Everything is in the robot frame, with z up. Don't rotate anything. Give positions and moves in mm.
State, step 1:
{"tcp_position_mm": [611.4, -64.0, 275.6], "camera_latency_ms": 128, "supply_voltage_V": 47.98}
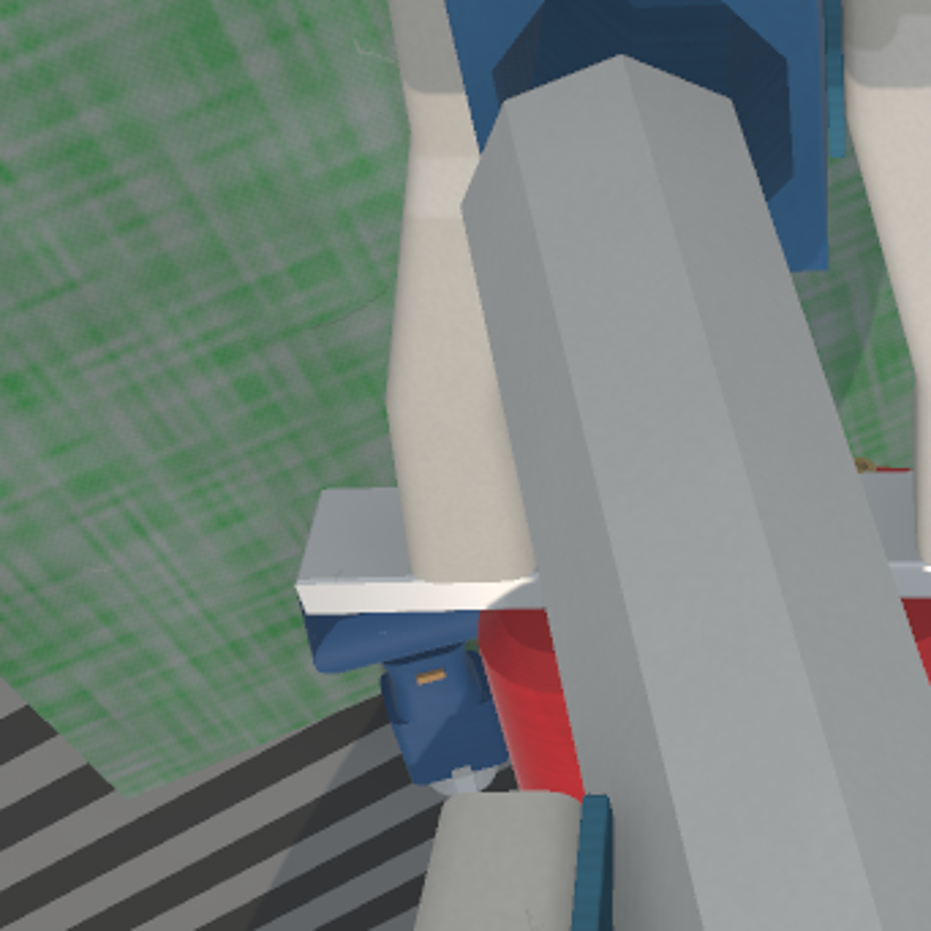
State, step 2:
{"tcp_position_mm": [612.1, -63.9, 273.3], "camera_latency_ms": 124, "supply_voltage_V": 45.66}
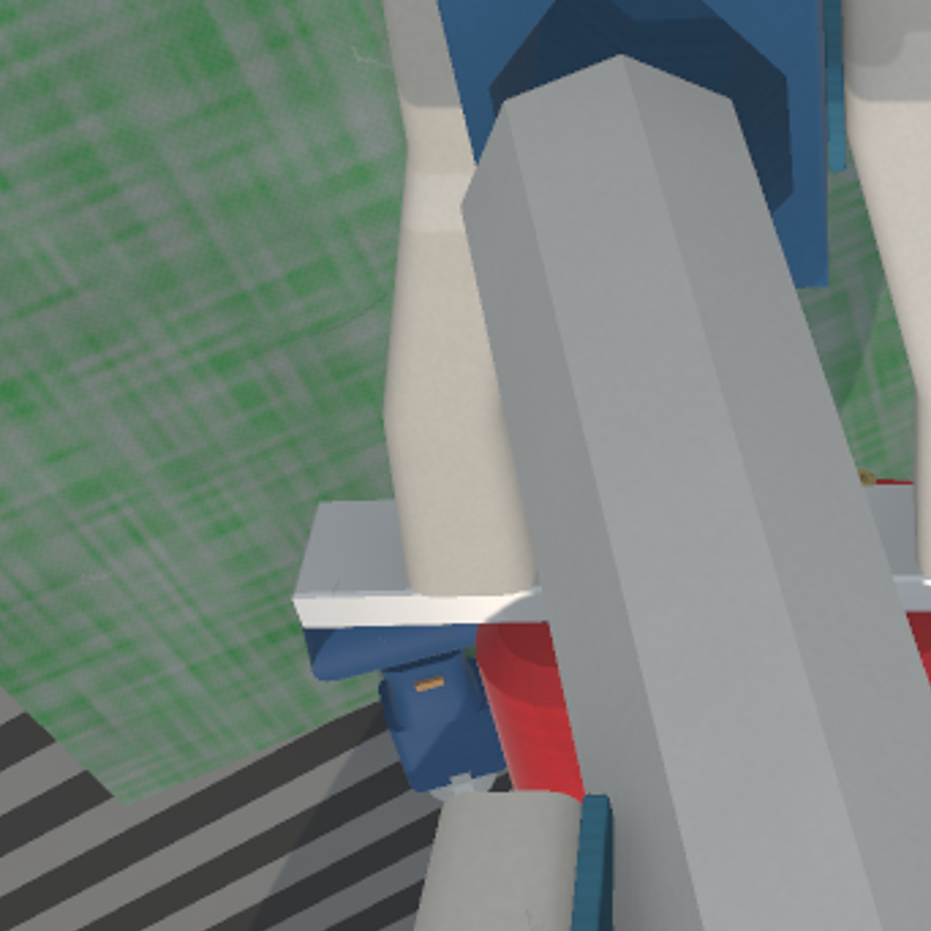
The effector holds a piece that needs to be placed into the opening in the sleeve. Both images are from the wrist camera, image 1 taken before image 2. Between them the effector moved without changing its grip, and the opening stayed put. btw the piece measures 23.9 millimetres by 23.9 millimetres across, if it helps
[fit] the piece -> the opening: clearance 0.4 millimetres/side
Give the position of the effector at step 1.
[611.4, -64.0, 275.6]
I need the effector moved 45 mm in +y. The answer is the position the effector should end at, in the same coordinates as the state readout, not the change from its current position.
[612.1, -18.9, 273.3]
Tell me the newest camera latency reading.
124 ms
